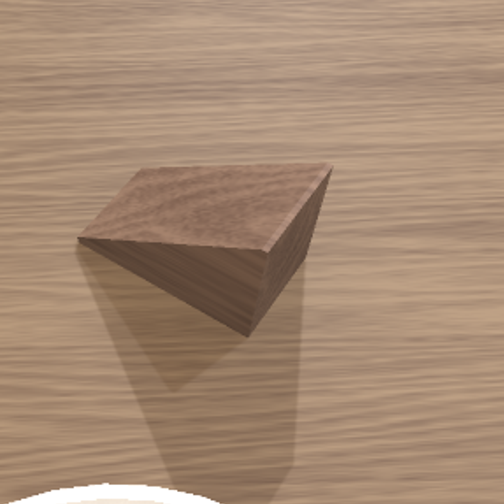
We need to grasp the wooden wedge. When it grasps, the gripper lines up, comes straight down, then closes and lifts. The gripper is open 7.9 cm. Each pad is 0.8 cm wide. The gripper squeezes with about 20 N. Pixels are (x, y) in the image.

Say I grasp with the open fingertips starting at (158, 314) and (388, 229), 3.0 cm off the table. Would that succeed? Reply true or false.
false
